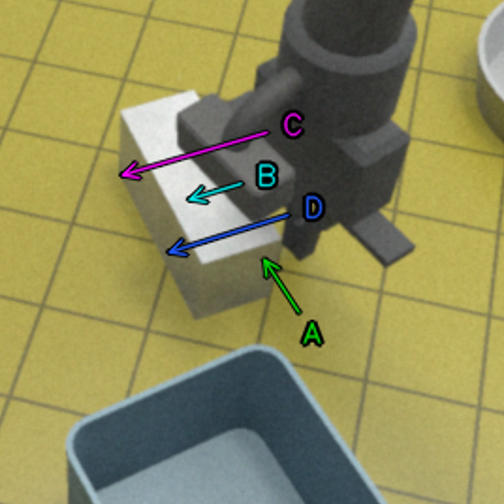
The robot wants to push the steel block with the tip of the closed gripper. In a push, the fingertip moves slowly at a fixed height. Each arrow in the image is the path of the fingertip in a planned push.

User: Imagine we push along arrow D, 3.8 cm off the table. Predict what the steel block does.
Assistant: It slides, and turns clockwise by about 45° (seen from above).
